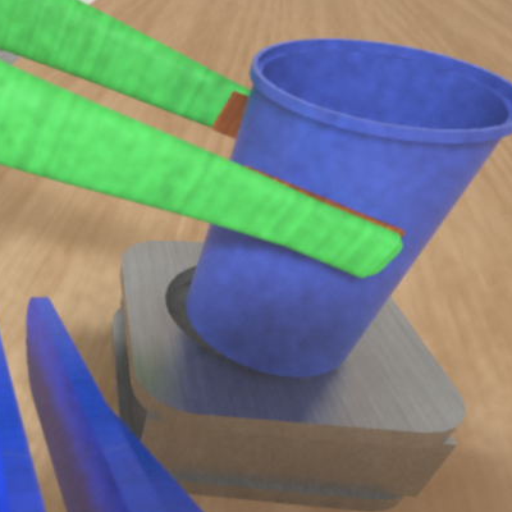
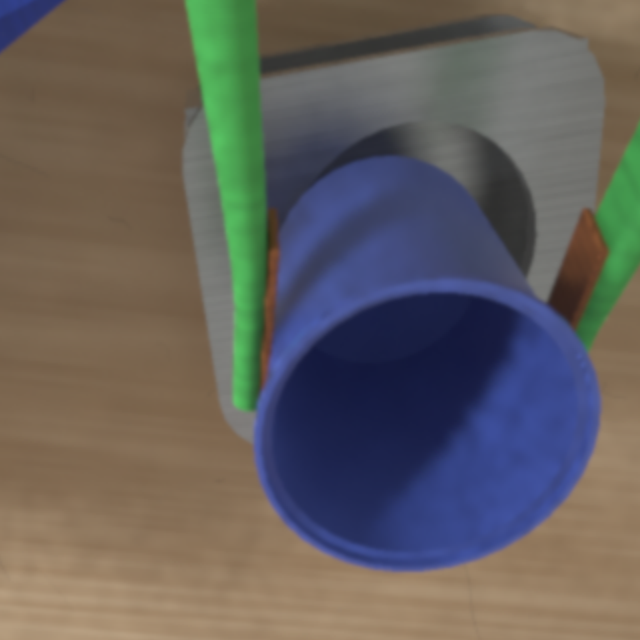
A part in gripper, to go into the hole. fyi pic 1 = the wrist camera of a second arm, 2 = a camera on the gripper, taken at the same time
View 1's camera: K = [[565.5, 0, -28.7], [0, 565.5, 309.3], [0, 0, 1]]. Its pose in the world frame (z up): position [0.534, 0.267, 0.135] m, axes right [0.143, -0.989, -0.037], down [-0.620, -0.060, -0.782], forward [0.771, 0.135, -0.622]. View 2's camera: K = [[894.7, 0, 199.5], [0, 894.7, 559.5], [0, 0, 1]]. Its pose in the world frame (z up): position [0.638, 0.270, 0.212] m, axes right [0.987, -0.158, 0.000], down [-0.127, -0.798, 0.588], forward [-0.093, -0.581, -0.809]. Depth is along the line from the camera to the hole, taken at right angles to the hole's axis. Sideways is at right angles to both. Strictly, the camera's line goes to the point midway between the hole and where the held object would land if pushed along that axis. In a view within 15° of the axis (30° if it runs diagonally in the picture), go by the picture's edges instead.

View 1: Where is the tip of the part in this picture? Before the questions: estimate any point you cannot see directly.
[265, 318]
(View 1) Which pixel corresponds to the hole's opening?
[255, 308]
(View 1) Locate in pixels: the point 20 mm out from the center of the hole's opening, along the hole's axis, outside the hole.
[275, 249]
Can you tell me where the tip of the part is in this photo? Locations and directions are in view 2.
[378, 268]
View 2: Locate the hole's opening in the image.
[409, 256]
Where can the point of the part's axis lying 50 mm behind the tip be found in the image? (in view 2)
[409, 390]
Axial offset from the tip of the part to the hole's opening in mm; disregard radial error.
1.9 mm
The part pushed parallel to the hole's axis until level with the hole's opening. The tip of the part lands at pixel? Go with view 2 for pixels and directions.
[377, 265]
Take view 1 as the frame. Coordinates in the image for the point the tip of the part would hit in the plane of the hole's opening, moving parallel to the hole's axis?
[263, 323]
